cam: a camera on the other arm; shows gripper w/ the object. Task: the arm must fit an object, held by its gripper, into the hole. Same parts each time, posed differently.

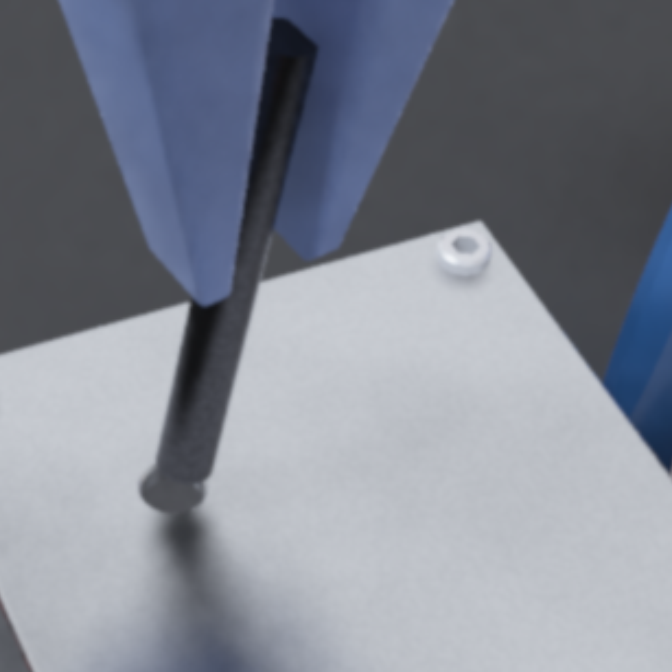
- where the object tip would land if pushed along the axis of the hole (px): (183, 496)
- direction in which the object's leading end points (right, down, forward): [-0.16, 0.69, 0.71]
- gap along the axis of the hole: 6 mm

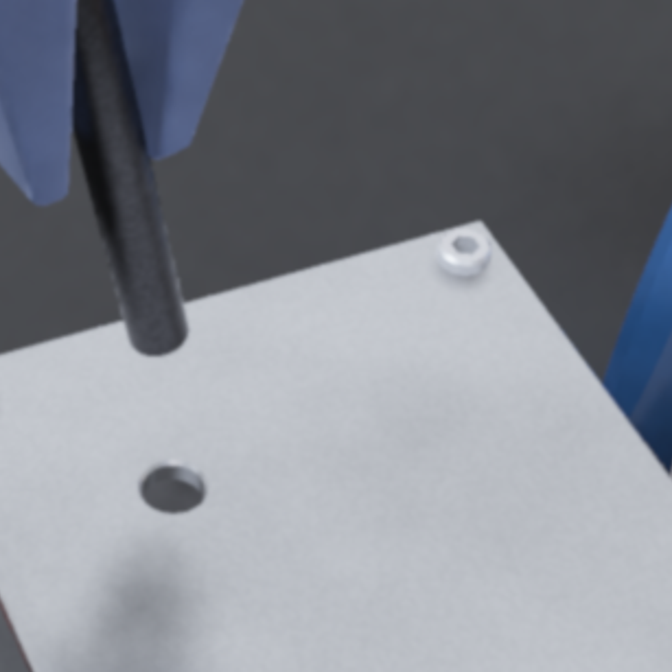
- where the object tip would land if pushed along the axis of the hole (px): (156, 463)
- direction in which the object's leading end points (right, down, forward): [0.16, 0.54, 0.83]
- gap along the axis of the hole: 21 mm
